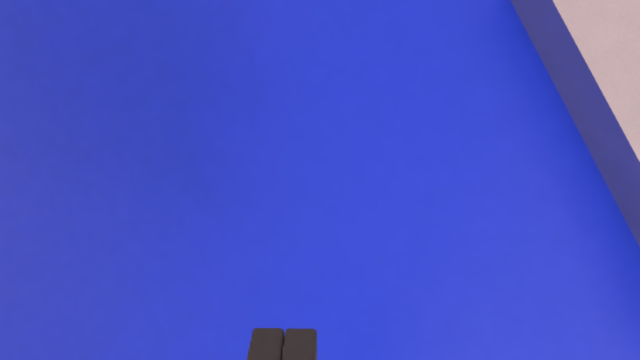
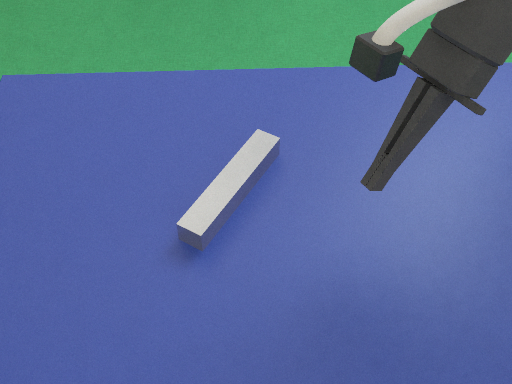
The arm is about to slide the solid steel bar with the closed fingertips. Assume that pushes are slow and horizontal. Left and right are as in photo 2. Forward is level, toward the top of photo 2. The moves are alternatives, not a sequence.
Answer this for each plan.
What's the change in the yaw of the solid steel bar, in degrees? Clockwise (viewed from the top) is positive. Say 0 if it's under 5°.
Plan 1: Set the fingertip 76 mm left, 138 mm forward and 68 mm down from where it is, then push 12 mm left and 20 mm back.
0
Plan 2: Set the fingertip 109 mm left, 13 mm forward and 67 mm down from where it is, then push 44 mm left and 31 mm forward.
28
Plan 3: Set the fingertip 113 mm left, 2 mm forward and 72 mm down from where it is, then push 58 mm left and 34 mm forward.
35
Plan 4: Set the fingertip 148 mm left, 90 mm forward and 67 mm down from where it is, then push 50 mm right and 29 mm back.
34
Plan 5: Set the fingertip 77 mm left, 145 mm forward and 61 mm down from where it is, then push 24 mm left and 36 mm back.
0
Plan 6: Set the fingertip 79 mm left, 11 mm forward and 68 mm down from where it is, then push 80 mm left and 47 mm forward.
22
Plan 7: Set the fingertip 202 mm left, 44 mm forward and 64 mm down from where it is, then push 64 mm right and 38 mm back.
-29
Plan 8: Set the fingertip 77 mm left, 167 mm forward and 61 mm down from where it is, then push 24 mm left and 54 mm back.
0
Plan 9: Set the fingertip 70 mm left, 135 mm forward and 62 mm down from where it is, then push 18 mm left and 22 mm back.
0
